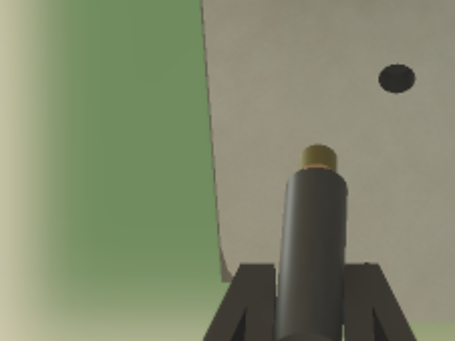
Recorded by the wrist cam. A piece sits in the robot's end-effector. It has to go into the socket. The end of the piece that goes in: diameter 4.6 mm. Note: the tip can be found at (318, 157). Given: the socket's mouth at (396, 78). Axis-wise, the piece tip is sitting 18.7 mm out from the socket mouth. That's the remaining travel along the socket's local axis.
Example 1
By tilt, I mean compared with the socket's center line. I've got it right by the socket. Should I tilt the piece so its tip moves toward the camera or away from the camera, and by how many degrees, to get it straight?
Tip away from the camera, 2°
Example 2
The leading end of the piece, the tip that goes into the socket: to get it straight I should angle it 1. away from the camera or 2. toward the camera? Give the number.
1
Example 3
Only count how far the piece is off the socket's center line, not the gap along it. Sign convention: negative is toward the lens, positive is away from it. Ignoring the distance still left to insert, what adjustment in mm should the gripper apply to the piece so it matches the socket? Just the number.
3
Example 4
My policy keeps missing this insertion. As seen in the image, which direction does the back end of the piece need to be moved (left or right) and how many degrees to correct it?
Right, 2 degrees
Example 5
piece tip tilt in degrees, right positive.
2
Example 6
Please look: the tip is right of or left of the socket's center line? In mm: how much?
Left, 10 mm
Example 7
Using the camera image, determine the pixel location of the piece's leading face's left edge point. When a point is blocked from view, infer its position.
(299, 157)
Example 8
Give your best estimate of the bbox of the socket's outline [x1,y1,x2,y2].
[378, 64, 415, 93]
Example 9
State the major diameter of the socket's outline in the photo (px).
37 px
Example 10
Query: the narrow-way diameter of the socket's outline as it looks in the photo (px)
29 px
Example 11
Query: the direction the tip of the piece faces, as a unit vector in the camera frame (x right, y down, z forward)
[0.03, -0.74, 0.68]
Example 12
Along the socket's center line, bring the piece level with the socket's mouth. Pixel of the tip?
(320, 62)
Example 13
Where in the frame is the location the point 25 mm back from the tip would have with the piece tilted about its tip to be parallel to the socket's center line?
(316, 313)
